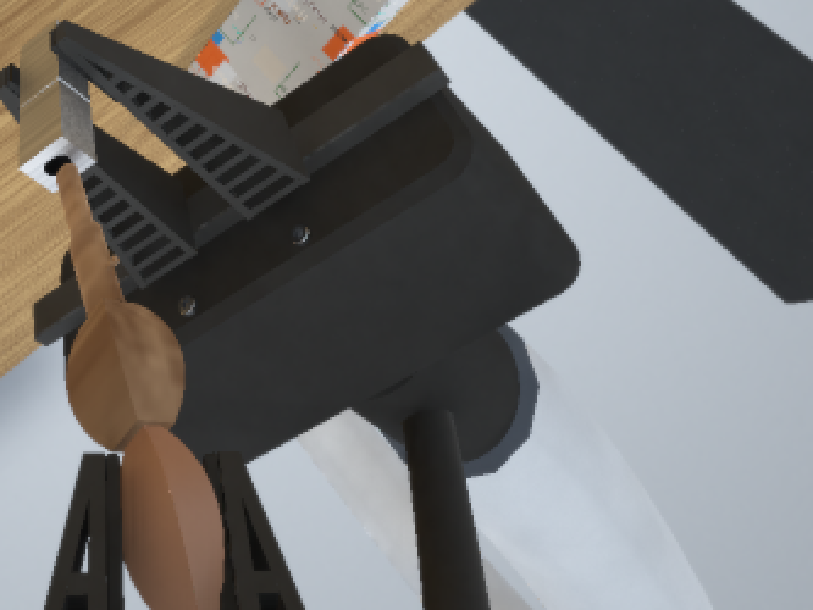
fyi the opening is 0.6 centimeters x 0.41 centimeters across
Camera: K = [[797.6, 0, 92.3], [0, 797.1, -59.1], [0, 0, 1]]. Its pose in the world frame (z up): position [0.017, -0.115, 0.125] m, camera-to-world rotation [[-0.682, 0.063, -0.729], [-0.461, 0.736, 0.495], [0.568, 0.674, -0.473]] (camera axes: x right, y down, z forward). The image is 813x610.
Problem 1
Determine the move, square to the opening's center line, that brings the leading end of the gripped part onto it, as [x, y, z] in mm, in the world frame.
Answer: [1.1, 0.8, -0.8]

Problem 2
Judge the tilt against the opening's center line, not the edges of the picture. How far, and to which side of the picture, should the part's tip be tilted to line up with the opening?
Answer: 10° to the right

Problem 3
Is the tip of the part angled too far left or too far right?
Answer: Too far left

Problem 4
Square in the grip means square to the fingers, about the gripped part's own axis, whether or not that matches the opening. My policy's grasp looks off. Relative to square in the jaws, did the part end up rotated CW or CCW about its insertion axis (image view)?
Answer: CW

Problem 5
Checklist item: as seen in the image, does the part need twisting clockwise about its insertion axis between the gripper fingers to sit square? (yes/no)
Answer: No

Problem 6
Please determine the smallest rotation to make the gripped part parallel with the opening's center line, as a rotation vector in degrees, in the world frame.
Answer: [-3, 8, 3]

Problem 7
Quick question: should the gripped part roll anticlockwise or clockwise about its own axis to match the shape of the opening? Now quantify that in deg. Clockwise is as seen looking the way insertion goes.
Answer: Hard to tell from this view: somewhere between 24 degrees clockwise and 6 degrees anticlockwise. A closer look or another angle would help.

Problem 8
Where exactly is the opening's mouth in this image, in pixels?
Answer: (57, 165)

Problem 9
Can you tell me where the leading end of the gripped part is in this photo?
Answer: (66, 172)

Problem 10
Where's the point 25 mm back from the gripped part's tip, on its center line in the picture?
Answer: (97, 280)

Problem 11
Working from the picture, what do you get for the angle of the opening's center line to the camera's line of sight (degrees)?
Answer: 45 degrees

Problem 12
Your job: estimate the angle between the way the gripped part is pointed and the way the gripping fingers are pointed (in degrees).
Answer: 14 degrees

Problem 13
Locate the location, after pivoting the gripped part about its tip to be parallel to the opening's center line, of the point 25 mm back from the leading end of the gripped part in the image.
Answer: (72, 284)

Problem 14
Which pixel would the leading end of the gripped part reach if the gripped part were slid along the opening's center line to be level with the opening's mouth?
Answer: (65, 164)

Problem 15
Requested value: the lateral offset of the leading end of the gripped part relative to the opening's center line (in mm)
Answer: 1.6 mm
